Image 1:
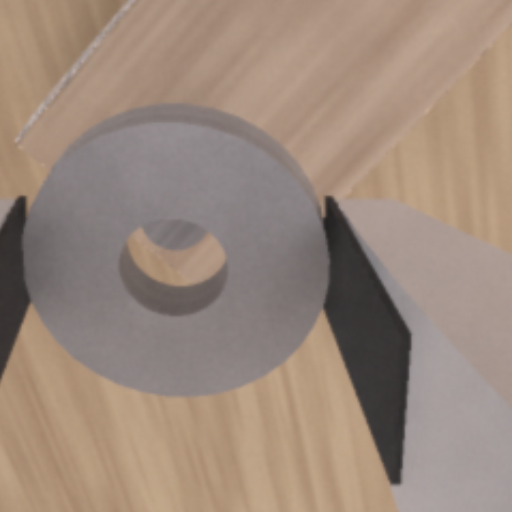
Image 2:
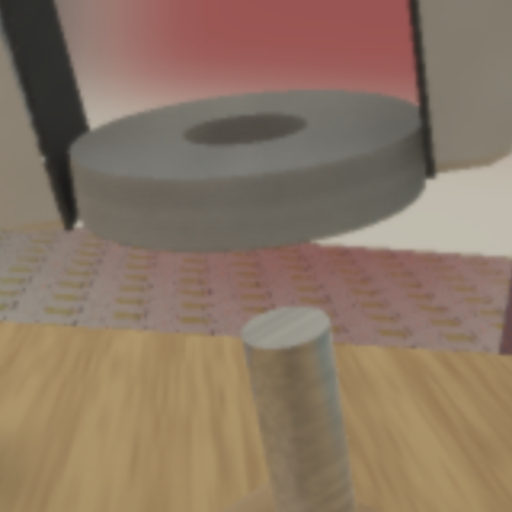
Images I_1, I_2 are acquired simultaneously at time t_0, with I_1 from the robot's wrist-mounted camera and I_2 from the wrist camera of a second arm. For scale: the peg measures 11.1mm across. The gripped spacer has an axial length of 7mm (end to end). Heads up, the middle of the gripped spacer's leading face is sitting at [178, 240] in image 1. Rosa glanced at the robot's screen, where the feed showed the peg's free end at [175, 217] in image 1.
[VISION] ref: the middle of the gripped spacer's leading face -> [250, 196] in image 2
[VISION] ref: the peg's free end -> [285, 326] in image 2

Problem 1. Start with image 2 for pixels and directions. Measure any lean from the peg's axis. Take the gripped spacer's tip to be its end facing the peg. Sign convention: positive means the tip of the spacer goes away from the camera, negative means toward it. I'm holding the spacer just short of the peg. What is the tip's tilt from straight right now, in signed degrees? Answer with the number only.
-3.5

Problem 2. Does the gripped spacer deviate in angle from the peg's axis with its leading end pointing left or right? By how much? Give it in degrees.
Left, 5.1°

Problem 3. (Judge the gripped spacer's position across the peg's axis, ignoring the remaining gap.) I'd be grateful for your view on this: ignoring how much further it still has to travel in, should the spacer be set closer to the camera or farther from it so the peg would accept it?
farther

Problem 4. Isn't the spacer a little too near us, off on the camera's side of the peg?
Yes

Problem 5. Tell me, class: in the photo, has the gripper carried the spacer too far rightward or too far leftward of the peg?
It has carried it too far leftward.

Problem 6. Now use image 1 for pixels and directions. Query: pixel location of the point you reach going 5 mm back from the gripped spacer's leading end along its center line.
[174, 259]

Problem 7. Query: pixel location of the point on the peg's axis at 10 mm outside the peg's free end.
[174, 243]

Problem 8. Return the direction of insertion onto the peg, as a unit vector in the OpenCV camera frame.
[0.02, -0.28, 0.96]

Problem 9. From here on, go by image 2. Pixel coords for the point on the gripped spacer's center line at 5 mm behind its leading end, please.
[246, 151]

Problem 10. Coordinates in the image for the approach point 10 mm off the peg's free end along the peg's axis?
[272, 252]

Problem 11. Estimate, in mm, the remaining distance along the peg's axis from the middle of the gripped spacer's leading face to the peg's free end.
18.7 mm

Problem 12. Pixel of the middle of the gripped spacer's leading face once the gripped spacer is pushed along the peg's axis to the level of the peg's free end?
[275, 343]

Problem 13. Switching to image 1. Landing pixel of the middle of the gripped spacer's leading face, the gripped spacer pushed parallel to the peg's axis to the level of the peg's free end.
[180, 192]

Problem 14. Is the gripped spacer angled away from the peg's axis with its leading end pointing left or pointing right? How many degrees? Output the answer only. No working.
Right, 4.2°

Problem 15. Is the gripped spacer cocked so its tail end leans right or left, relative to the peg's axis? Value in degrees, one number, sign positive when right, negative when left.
-4.2
